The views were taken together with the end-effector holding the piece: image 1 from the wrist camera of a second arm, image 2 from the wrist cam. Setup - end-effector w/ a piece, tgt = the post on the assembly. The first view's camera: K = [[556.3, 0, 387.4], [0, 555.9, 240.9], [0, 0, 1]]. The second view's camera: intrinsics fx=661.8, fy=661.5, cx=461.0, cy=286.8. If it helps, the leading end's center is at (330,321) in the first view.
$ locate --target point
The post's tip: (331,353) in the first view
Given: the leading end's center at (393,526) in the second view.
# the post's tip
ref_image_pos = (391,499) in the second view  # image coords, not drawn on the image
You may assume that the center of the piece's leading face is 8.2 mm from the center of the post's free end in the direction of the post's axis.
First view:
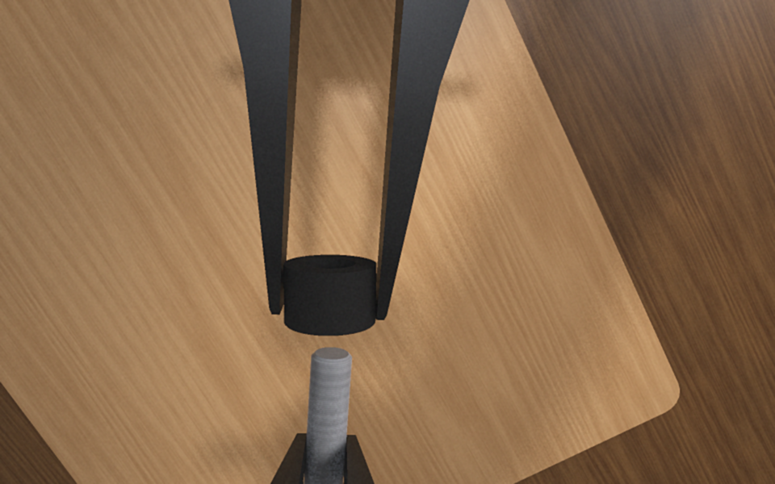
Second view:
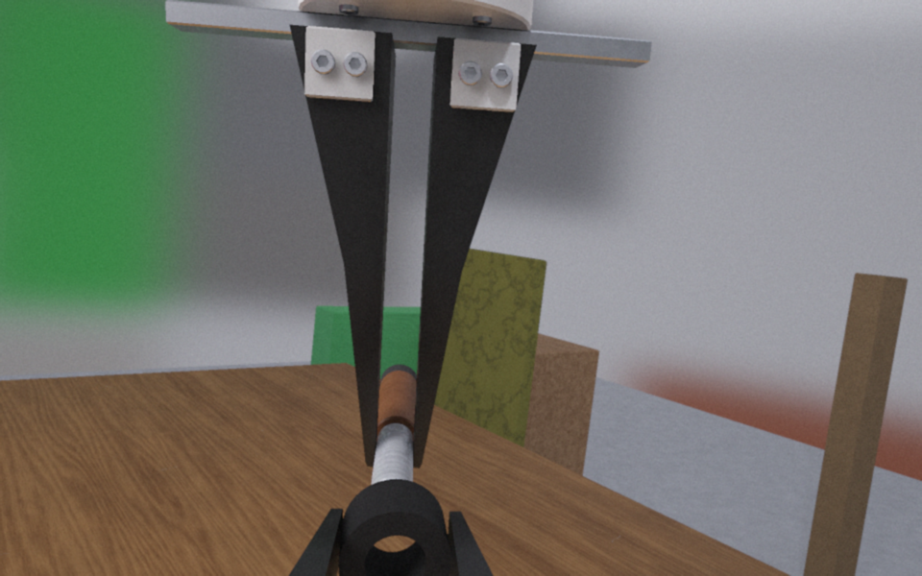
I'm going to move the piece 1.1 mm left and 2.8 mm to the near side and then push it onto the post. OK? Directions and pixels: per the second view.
No. Swing the piece's back end 3° left, pivoting on its leading end. Then make that move, and guide it straight on.
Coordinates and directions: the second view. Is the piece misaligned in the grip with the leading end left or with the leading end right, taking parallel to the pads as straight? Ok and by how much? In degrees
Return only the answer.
Left, 3°
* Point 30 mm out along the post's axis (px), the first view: (338,247)
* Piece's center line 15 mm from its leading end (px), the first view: (330,269)
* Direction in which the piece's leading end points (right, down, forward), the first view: [-0.02, 0.99, 0.16]
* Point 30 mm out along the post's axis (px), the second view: (386,565)
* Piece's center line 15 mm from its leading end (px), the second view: (395,559)
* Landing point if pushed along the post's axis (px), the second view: (394,510)
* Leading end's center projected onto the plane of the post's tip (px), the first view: (328,349)
